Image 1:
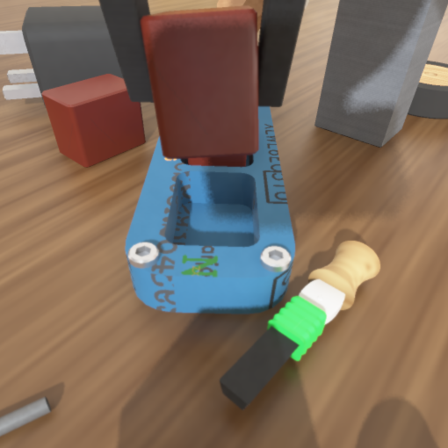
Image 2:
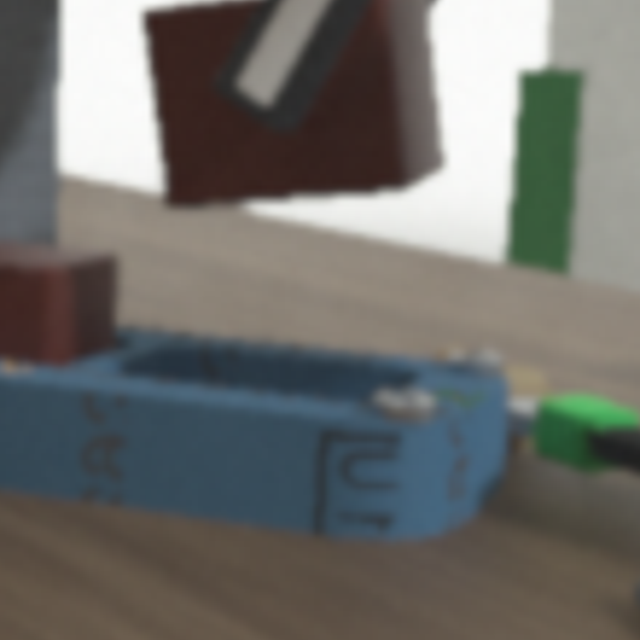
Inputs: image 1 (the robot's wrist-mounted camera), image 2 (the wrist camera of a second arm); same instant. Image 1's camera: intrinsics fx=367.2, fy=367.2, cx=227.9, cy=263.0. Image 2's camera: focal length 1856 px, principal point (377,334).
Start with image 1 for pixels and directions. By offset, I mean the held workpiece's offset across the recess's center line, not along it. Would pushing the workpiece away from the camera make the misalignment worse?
No

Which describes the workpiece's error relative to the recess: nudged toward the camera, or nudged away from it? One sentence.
It's nudged toward the camera.

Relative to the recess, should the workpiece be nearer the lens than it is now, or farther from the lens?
Farther

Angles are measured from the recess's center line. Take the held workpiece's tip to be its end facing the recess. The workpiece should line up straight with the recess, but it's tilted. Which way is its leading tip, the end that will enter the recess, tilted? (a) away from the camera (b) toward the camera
b

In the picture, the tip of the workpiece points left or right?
right
